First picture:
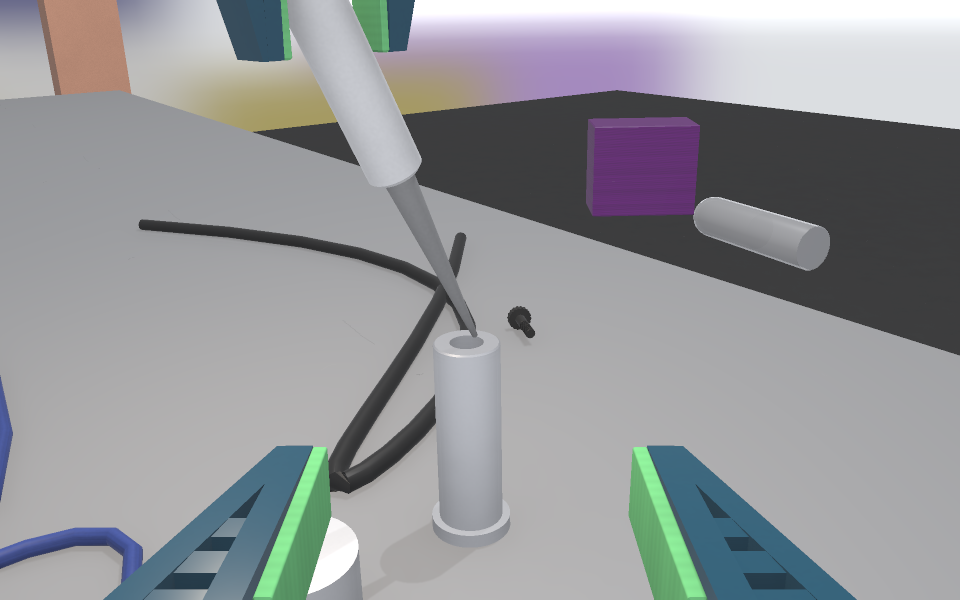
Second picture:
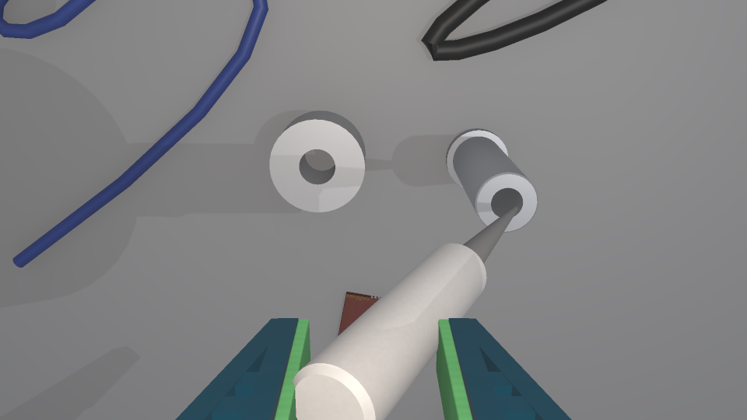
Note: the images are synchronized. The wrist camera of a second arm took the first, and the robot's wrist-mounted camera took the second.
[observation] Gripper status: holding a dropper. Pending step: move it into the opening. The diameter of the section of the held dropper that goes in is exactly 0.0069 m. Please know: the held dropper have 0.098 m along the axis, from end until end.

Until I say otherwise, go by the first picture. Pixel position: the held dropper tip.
[475, 335]
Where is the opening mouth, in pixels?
[466, 342]
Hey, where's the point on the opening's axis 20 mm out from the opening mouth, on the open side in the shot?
[464, 263]
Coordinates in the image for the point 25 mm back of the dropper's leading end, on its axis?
[436, 255]
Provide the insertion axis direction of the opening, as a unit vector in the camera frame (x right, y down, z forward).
[0.02, 0.94, 0.35]
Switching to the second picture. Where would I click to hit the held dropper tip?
[515, 208]
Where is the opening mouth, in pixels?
[507, 203]
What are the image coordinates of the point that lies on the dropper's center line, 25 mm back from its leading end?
[488, 237]
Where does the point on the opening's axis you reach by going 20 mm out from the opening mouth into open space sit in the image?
[524, 229]
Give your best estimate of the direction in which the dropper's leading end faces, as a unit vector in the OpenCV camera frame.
[0.43, -0.26, 0.86]
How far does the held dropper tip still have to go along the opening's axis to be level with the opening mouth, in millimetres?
1.4 mm
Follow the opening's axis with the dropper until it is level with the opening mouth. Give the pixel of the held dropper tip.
[514, 207]
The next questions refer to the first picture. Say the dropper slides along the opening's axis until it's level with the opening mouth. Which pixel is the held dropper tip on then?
[475, 341]
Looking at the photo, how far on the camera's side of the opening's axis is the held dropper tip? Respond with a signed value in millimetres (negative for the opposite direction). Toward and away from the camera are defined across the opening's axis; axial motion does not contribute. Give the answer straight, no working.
-0.5
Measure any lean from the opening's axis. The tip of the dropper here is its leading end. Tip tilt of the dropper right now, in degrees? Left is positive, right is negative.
-19°
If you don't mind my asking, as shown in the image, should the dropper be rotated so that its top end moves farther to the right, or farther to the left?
Its top end should move 19° farther to the right.
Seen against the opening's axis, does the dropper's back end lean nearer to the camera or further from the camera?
nearer
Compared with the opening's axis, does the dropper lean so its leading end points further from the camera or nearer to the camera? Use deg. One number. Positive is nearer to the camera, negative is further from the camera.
-17
